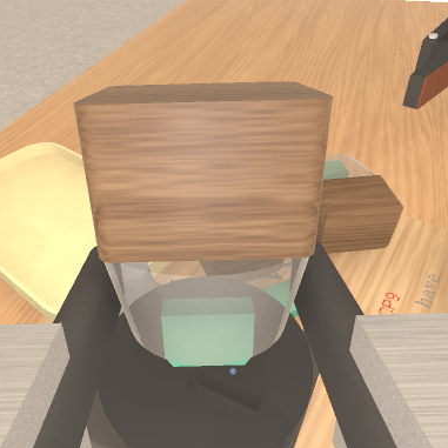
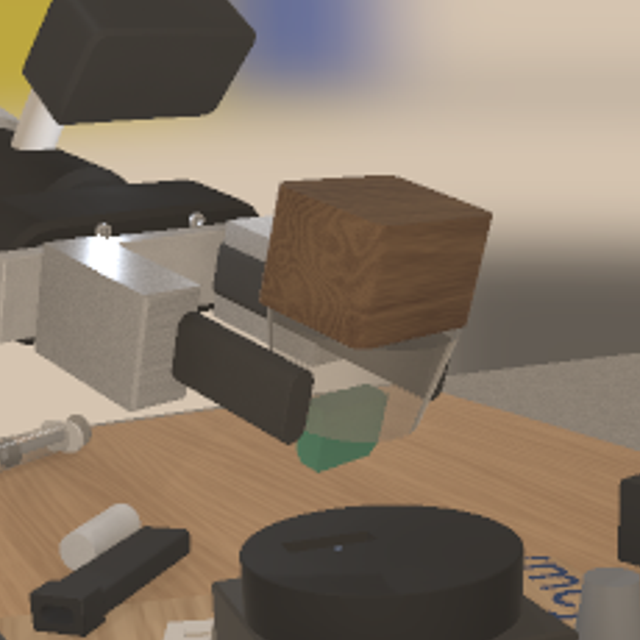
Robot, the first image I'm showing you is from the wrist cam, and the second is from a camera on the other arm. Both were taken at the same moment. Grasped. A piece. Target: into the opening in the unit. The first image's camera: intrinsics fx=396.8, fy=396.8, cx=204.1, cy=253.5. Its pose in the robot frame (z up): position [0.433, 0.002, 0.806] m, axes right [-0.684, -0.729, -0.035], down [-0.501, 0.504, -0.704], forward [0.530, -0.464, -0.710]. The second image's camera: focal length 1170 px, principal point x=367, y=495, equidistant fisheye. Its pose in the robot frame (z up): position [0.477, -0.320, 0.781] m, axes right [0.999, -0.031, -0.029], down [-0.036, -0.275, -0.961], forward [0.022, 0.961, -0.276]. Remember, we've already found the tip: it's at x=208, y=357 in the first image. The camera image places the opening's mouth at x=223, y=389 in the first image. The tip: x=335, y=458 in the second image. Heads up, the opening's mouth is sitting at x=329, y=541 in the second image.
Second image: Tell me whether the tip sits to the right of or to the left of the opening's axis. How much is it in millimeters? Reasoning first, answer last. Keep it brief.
Tip at x=335, y=458, opening at x=329, y=541
Gap along the axis ≈ 20.6 mm
Pushed straight in, it lands at x=338, y=537
Its miss has a component of 9.1 px to the right
Scale that way ≈ 3.94 px/mm
Offset = 9.1 / 3.94 = 2.3 mm
Answer: right, 2.3 mm

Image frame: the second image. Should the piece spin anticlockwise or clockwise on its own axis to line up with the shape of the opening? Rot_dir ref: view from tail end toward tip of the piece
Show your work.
Across its tip, its midline runs from x=326, y=453 to x=344, y=464
Matched to the opening, that would run from x=331, y=453 to x=339, y=464
So it's rolled about 29° anticlockwise
Answer: clockwise

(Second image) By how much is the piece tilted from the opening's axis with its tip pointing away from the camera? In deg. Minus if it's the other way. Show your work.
If it were straight, the piece would be seen about 76° from end-on
It's seen about 64° from end-on
Its tail end leans 76 - 64 = 12° nearer to the camera, so its tip points further from the camera
Answer: +12

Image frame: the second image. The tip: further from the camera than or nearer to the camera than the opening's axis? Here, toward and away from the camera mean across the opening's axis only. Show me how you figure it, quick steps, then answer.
The second image: tip at x=335, y=458, opening at x=329, y=541
The first image: tip at x=208, y=357, opening at x=223, y=389
Let g be the gap along the axis, d the offset away from the second image's camera, and s the offset to the right in the second image
s ≈ 2.3 mm
In the second image it looks 20.7 mm out along the axis: 0.95 g + 0.31 d = 20.7
In the first image it looks 8.2 mm out along the axis: 0.44 g - 0.64 d + 0.63 s = 8.2
Solving: g = 20.6 mm, d = 3.6 mm
Answer: further

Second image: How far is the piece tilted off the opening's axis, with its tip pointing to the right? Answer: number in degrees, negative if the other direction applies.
-12
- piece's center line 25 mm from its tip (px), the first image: x=206, y=279
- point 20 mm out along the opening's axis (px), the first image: x=223, y=356
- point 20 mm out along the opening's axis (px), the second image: x=326, y=465
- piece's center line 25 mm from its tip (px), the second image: x=353, y=367
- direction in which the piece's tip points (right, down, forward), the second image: [-0.19, 0.87, 0.46]
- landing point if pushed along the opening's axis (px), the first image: x=210, y=392
